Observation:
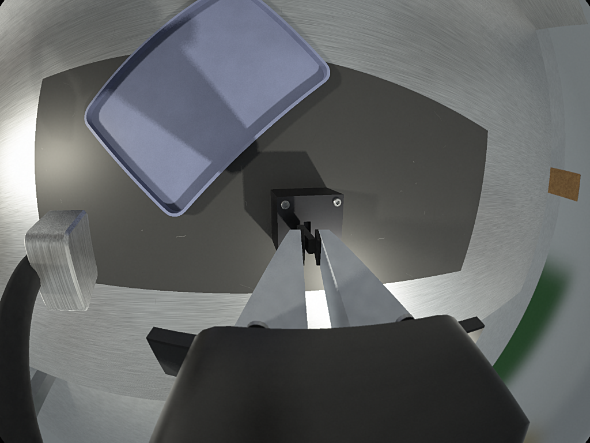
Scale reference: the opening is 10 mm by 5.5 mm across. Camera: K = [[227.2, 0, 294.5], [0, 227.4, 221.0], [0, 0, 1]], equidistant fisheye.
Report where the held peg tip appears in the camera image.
(299, 231)
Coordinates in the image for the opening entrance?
(307, 228)
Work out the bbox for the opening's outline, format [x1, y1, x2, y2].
[303, 221, 310, 235]
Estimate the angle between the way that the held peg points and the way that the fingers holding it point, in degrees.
14°
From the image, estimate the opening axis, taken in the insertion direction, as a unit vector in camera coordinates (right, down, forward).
[-0.23, -0.28, 0.93]
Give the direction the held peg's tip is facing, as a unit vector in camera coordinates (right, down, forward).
[-0.24, -0.29, 0.93]
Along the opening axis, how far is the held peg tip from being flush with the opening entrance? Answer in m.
0.0026 m
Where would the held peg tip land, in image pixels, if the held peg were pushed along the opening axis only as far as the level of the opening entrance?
(299, 229)
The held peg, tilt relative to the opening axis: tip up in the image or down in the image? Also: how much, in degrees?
0°
